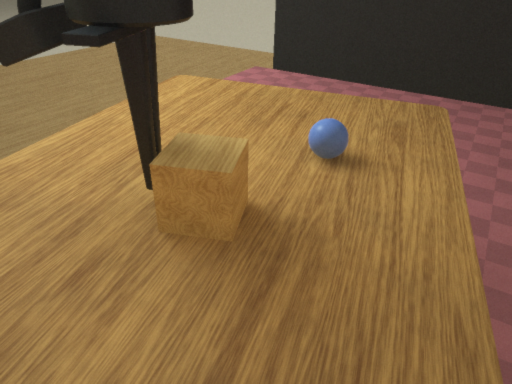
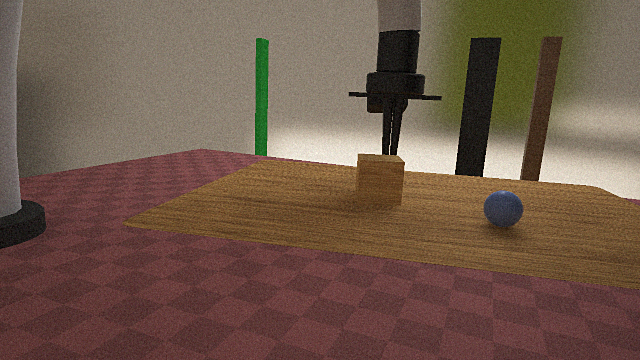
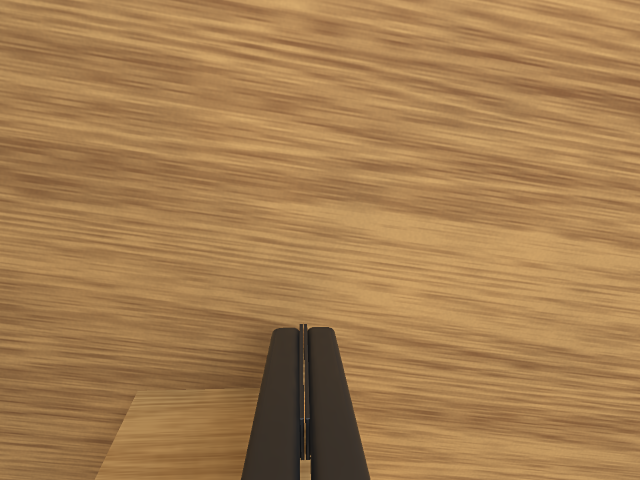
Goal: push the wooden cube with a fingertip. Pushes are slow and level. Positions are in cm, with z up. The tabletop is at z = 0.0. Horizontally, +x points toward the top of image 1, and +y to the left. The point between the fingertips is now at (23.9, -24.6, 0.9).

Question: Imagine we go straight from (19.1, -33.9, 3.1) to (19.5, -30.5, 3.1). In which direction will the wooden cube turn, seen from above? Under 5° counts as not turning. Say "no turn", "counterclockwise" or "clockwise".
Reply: clockwise
